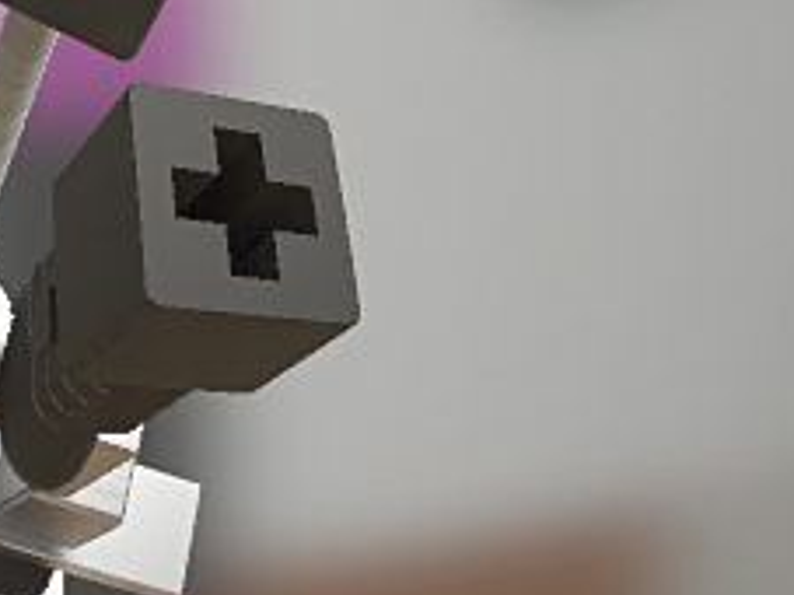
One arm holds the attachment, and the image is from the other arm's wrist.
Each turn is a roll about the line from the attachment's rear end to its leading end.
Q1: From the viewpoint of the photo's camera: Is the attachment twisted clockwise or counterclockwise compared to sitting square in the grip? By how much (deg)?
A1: Counterclockwise, 14°
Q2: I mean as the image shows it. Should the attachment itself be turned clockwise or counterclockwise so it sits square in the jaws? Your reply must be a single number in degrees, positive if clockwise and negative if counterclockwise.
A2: 14
